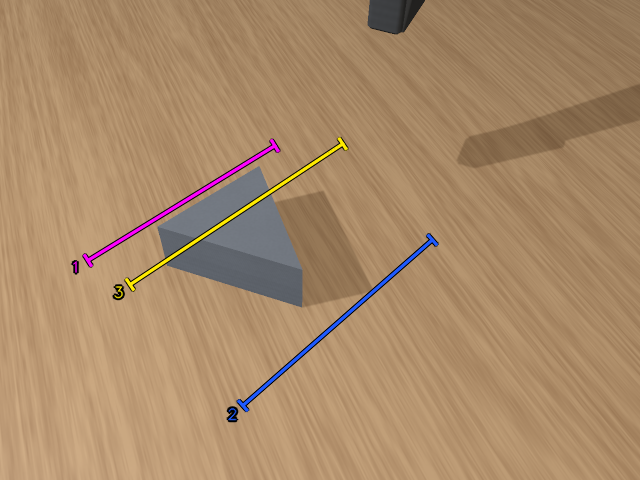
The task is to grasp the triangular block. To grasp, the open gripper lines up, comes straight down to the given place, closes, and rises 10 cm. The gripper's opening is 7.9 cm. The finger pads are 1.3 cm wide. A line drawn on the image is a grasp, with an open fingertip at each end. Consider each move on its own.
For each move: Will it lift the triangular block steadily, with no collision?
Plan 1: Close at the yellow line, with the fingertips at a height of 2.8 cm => No.
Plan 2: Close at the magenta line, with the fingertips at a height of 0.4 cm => No.
